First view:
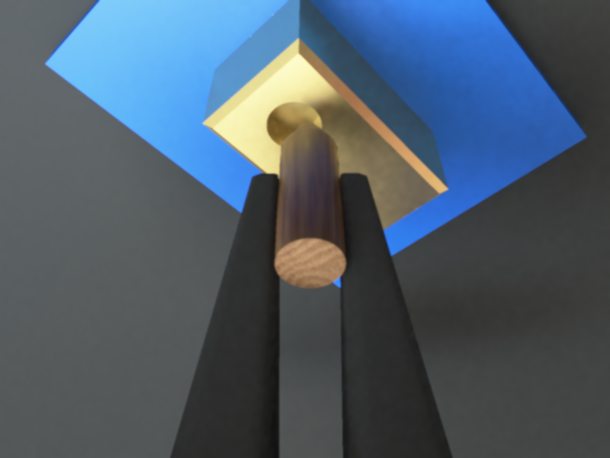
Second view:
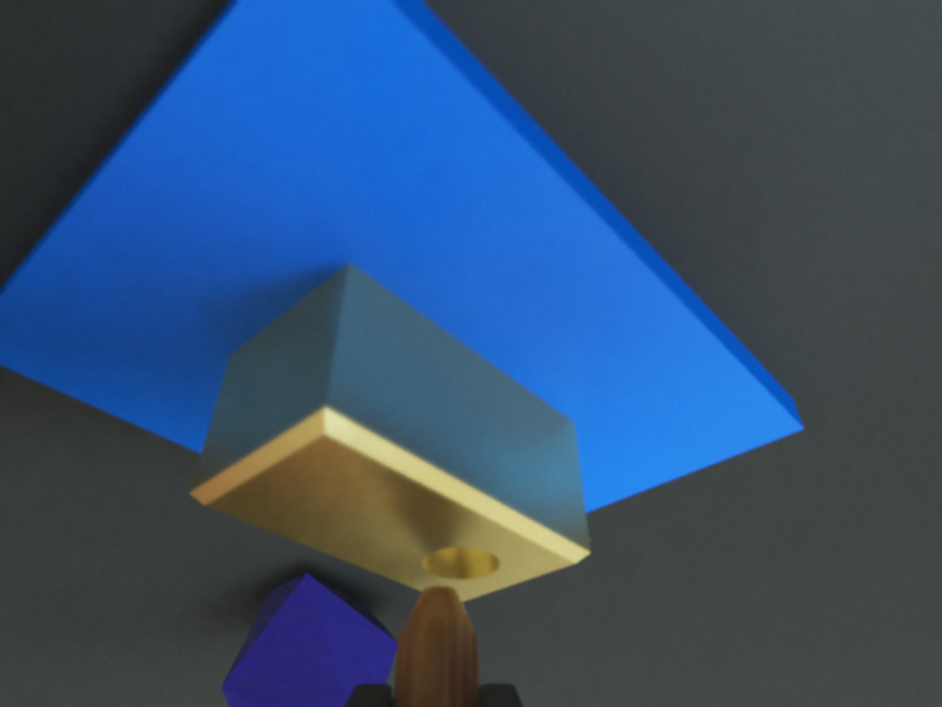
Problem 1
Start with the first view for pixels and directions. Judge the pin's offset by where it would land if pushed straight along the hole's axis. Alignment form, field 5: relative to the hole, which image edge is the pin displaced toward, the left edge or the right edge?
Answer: Right edge

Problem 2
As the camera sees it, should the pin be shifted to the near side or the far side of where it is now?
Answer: the far side
